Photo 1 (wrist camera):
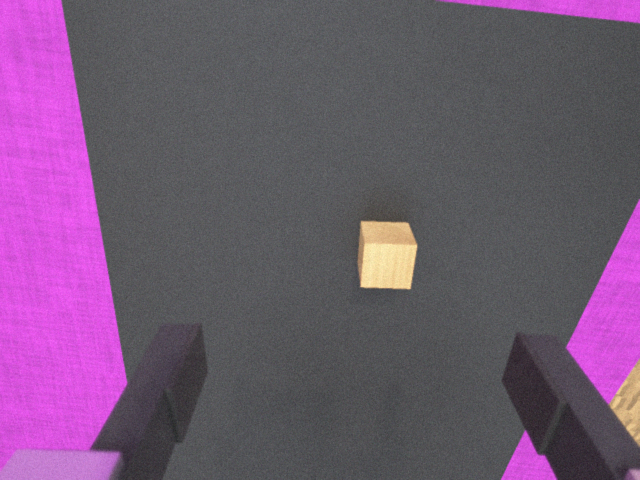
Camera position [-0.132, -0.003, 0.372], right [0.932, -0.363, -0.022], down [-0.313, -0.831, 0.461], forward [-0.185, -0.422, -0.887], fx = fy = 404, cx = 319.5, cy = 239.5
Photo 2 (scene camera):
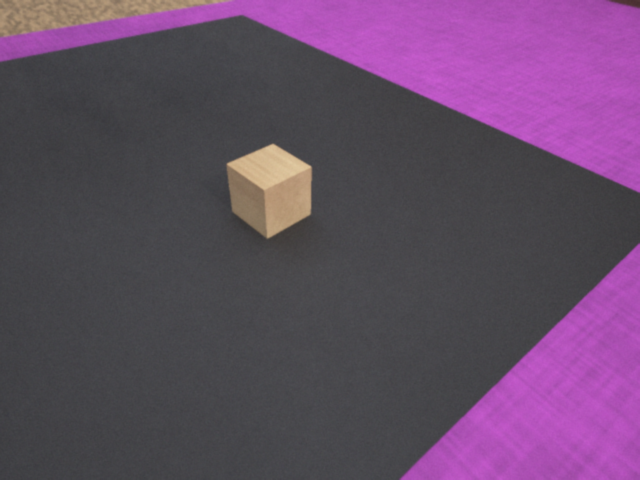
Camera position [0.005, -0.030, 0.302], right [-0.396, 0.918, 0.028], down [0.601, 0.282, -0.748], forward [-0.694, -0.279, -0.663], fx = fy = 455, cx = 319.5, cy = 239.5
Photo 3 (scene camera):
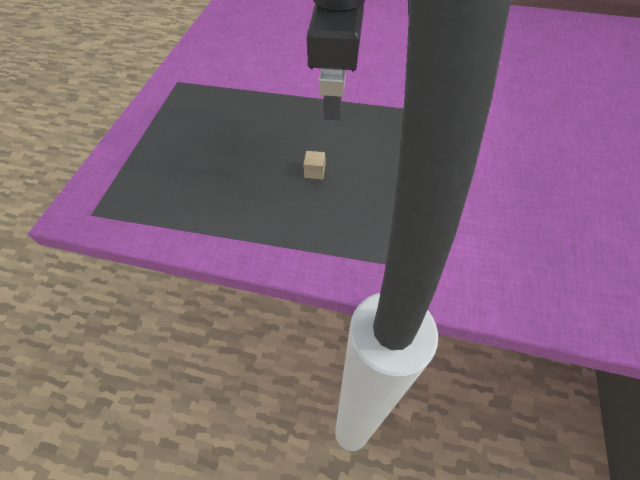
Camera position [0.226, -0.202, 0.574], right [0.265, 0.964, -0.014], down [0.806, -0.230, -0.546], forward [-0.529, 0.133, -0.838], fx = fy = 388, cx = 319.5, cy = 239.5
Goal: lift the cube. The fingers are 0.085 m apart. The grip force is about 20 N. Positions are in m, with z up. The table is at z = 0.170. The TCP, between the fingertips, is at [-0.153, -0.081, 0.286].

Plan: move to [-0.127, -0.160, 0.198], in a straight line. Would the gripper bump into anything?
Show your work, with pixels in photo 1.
Path of the gripper's tip: [356, 351] to [440, 329]
Height above the table: 0.116 m to 0.028 m
Nothing is in the way.
Answer: No

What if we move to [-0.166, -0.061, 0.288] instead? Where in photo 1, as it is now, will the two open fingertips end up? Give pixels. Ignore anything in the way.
[124, 309] and [448, 319]
